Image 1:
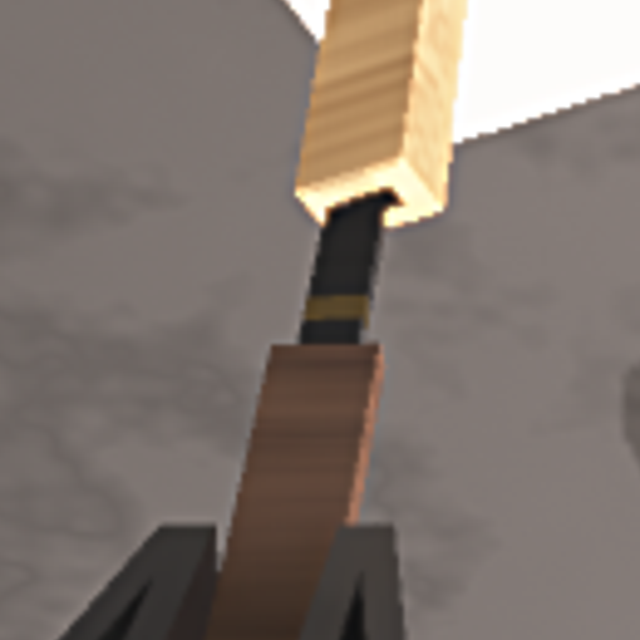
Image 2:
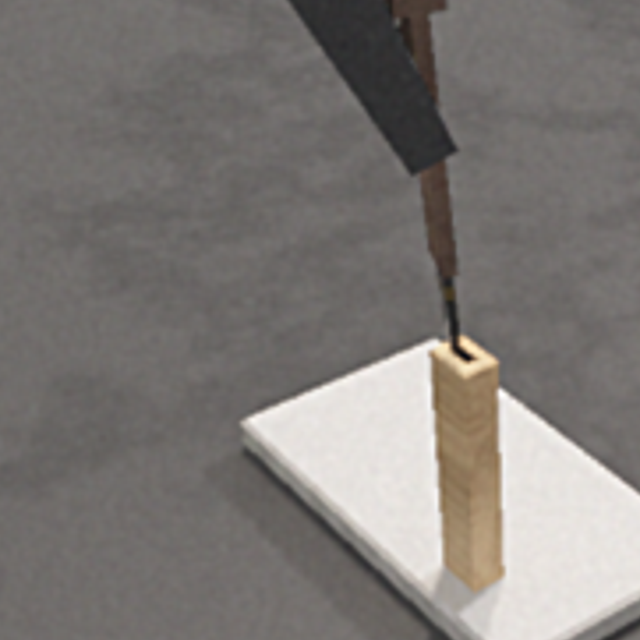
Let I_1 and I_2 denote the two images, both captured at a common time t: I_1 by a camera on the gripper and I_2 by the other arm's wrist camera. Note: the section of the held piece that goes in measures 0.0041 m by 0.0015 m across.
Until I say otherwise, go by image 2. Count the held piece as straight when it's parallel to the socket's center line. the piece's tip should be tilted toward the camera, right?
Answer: yes

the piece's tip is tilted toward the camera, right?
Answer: no

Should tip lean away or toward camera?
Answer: toward

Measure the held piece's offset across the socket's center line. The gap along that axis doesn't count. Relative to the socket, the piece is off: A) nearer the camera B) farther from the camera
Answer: A

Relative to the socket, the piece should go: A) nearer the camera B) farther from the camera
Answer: B

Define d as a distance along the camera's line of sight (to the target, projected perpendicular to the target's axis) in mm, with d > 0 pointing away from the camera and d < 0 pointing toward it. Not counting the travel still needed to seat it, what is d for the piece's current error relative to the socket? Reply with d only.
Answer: -1

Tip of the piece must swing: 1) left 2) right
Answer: 1

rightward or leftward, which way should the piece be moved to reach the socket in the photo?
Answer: rightward

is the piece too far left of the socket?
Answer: yes
